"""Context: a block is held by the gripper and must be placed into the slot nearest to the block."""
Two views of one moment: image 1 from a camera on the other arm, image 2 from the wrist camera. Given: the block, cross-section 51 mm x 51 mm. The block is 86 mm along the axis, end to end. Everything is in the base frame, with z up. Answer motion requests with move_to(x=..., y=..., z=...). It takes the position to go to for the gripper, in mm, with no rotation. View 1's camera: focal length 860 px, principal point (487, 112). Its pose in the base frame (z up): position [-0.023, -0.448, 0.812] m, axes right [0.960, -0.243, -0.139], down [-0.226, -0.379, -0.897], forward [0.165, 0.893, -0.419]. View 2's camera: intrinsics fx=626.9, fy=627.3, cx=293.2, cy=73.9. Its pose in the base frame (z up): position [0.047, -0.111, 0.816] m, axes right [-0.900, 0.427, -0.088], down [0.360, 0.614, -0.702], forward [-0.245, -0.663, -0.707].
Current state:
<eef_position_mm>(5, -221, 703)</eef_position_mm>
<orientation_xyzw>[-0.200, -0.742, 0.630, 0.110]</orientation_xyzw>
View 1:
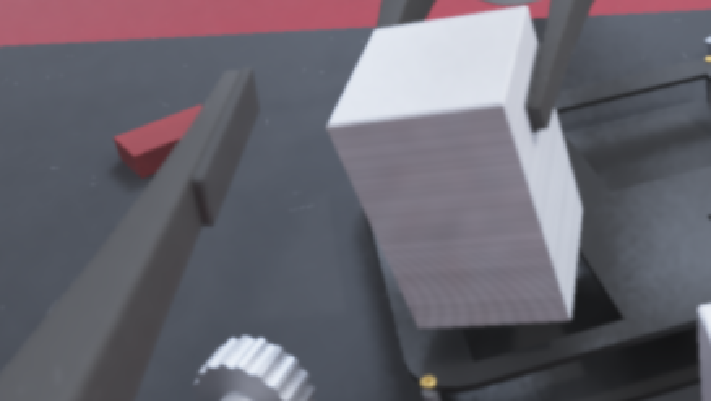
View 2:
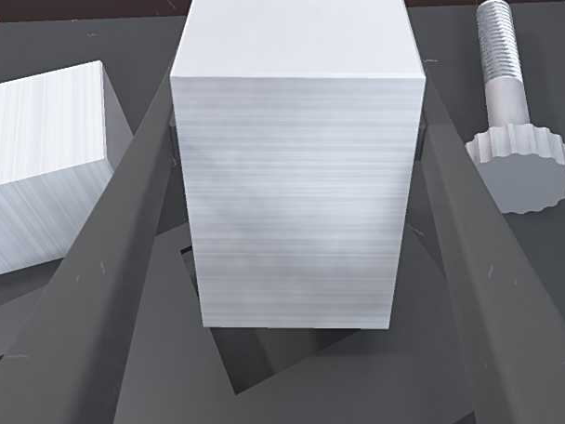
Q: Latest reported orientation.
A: [-0.200, -0.742, 0.630, 0.110]
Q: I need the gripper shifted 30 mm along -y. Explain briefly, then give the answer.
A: Now at (5, -221, 703)
Move by (0, -30, 0)
x: 5 + 0 = 5
y: -221 - 30 = -251
z: 703 + 0 = 703
So: move_to(x=5, y=-251, z=703)
